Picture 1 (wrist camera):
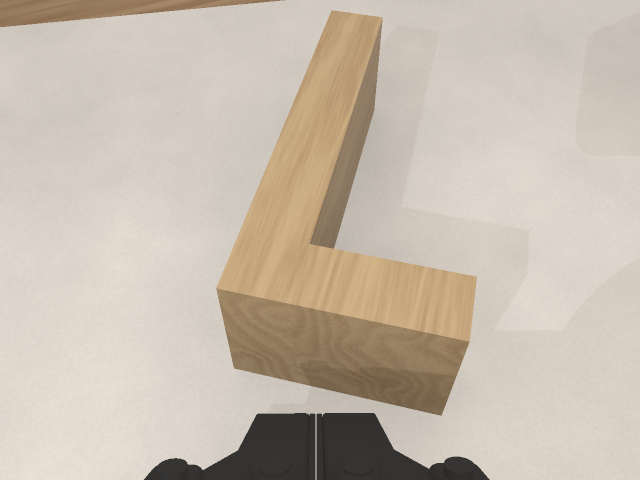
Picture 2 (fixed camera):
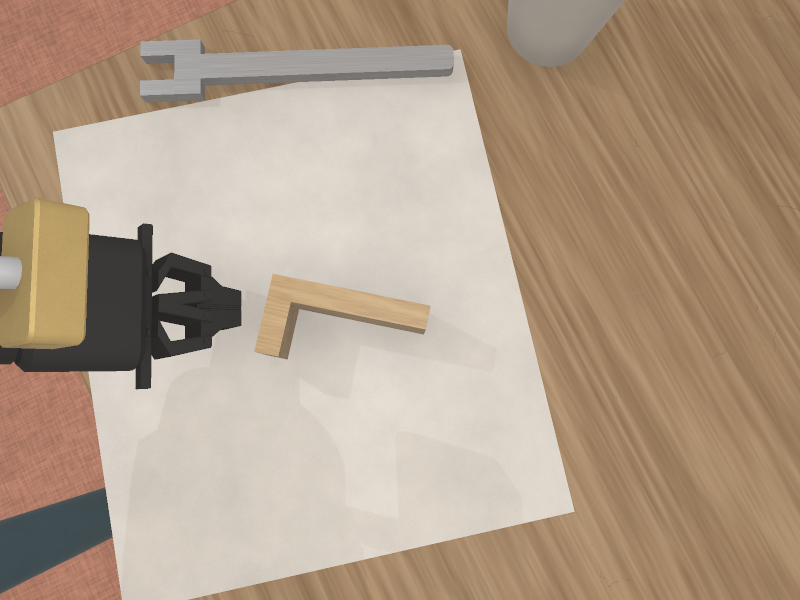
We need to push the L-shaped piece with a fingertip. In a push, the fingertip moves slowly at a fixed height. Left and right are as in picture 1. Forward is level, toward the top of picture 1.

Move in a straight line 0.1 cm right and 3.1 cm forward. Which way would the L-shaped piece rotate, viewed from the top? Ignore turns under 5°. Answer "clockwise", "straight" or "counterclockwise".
straight

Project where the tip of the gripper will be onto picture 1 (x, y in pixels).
(319, 327)

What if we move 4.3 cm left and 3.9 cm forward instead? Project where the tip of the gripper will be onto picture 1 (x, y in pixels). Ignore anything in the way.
(128, 296)

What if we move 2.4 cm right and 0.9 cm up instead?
(450, 454)
